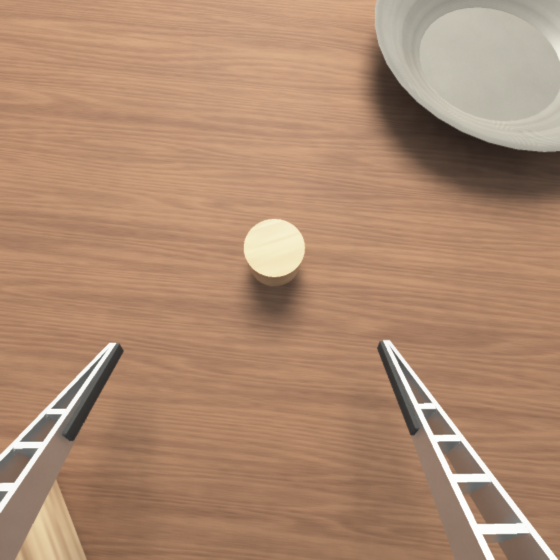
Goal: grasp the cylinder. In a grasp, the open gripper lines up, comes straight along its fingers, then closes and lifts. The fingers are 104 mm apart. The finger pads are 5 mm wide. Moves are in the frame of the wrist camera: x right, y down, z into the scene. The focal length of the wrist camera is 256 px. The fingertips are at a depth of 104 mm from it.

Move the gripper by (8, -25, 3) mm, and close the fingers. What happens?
The fingers miss it, and close on air.

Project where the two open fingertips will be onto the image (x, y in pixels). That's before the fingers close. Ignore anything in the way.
(146, 285) and (393, 283)

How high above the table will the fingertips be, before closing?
28 mm
